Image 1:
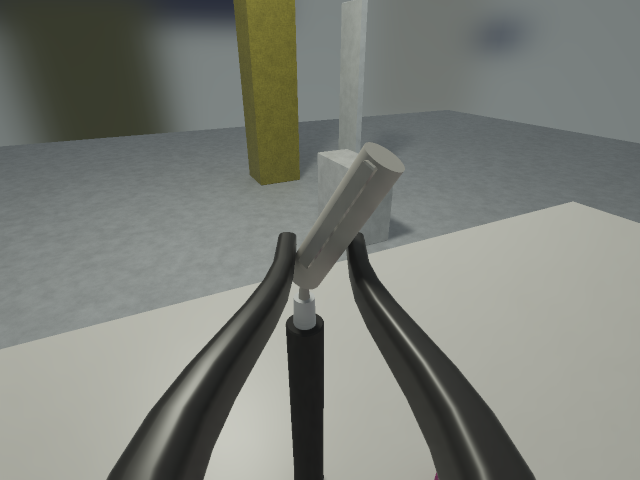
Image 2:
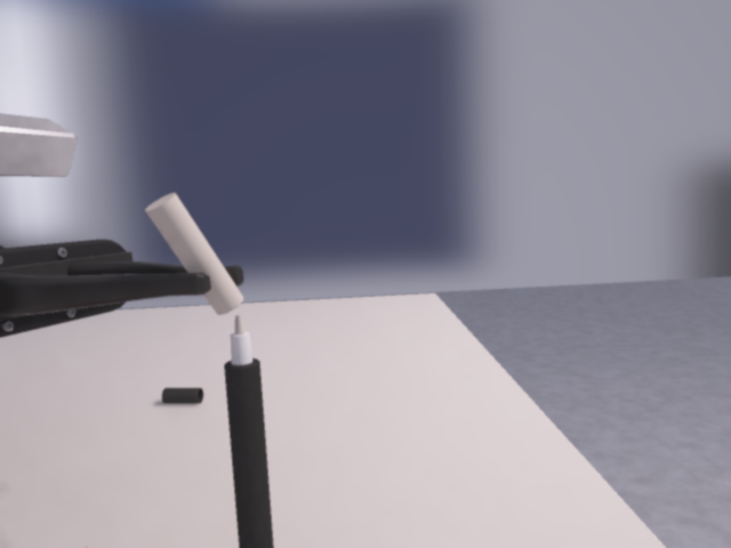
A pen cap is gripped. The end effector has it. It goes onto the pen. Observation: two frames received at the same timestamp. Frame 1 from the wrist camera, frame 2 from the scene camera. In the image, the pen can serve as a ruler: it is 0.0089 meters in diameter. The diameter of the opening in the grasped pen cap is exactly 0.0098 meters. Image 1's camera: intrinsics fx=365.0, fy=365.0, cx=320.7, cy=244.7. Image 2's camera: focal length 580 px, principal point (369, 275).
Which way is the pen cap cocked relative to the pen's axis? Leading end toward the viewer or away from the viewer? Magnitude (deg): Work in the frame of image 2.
away, 15 deg

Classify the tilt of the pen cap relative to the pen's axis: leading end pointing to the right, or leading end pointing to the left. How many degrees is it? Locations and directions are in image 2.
right, 26 deg

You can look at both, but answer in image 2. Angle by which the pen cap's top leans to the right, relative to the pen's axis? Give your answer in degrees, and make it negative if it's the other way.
-26

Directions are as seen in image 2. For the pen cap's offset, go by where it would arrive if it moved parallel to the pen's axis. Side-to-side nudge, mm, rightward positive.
3.1 mm

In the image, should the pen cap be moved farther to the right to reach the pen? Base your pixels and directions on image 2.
Yes

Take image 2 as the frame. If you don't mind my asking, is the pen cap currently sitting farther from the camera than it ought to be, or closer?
farther

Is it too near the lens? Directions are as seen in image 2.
No

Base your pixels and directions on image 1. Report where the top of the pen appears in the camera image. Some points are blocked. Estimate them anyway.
(303, 278)

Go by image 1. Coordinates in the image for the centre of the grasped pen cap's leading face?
(303, 275)

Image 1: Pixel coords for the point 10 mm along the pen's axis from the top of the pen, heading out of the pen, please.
(303, 255)

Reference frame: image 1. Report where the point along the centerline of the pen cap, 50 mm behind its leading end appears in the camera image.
(381, 162)

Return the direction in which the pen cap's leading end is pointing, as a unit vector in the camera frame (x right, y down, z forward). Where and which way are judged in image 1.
[-0.45, 0.67, 0.59]

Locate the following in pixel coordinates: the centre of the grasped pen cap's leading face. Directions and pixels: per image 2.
(230, 305)

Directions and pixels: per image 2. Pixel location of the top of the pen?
(238, 315)

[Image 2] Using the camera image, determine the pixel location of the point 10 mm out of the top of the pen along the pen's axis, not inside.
(236, 291)

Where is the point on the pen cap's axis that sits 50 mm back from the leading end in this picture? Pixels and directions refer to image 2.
(163, 205)

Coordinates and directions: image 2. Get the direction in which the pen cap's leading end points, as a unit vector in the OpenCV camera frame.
[0.42, 0.80, 0.43]

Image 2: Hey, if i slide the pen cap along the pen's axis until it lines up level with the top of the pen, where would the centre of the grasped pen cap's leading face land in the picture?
(230, 314)

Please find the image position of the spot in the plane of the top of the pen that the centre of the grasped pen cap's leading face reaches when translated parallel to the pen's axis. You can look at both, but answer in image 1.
(303, 284)
